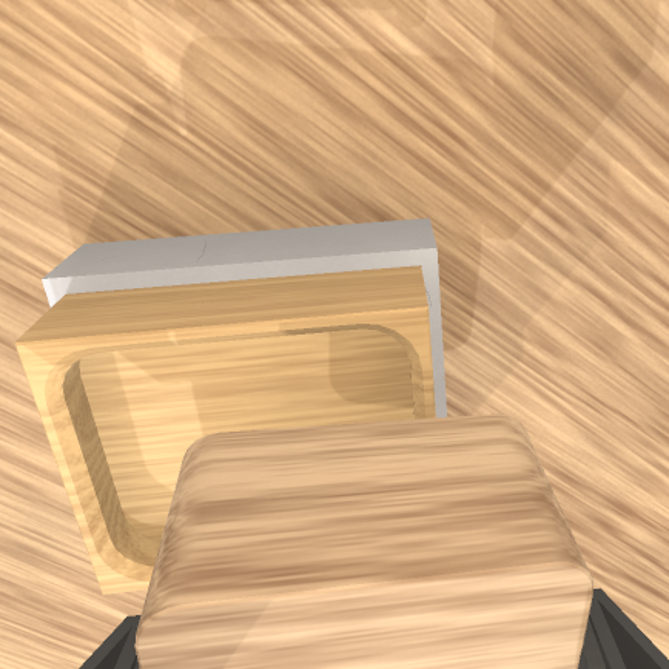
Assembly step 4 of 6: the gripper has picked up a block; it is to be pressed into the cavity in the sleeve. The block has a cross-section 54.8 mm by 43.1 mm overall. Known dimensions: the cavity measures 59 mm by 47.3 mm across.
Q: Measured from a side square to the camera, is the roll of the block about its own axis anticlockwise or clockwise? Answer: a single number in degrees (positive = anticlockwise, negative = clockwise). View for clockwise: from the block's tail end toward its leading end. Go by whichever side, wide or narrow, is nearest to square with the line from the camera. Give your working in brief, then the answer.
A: Across its leading end, its midline runs from (194, 541) to (518, 509)
Square to the camera, that would run from (196, 548) to (518, 503)
So it's rolled about 3° clockwise
So: -3
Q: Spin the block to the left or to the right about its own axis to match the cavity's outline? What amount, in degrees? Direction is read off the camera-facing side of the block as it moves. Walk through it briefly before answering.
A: Across its leading end, its midline runs from (194, 541) to (518, 509)
Matched to the cavity, that would run from (197, 552) to (518, 499)
So it's rolled about 5° to the right
So: 5 deg left
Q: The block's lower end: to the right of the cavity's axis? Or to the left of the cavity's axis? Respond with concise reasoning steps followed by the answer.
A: Leading end at (364, 524), cavity at (254, 461)
Gap along the axis ≈ 12.1 mm
Pushed straight in, it lands at (364, 479)
Its miss has a component of 112.0 px to the right
Scale that way ≈ 5.53 px/mm
Offset = 112.0 / 5.53 = 20.3 mm
So: right
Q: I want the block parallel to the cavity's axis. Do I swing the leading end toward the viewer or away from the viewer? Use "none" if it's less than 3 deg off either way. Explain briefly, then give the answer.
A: Leading end at (364, 524)
20 mm back along its center line: (372, 625)
If it were straight, that would be at (362, 622)
The difference has a component of 3.1 px away from the viewer
At about 5.12 px/mm, that's 3.1 / 5.12 = 0.6 mm
Its tail end leans asin(0.6 / 20) = 2° that way, so its leading end points toward the viewer
So: none
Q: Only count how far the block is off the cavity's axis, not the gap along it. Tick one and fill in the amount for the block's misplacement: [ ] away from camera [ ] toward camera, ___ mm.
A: Away from camera, 1.9 mm
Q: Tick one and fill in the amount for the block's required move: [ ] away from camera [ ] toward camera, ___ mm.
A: Toward camera, 1.9 mm
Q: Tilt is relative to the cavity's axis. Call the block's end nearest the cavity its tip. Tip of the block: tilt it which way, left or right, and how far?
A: 5° to the right
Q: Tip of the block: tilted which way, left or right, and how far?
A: 5° to the left
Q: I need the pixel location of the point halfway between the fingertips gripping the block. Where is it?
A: (374, 629)
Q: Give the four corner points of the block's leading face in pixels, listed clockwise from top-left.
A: (178, 433), (530, 410), (507, 595), (208, 631)
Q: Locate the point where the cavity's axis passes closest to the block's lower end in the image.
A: (242, 507)
